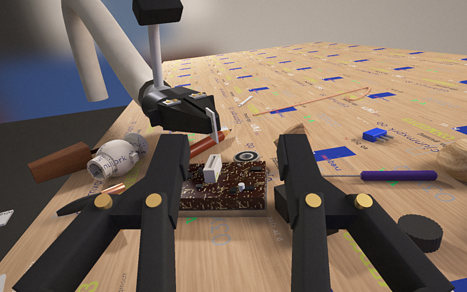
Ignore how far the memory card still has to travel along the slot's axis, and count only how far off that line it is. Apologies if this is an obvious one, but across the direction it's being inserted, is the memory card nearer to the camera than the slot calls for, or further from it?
further

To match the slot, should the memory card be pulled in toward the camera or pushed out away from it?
Pulled in

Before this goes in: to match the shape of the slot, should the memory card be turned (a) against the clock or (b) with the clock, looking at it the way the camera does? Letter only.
b

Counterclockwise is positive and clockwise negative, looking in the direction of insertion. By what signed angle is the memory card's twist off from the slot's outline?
+29.4°

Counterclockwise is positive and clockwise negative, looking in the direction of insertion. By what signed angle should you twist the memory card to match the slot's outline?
-29.4°

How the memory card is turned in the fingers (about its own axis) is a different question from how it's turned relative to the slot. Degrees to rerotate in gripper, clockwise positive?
-10.2°

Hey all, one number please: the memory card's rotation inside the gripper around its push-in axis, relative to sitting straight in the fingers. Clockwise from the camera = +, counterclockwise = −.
10.2°

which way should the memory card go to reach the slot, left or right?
left

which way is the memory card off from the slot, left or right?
right

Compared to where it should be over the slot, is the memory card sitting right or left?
right
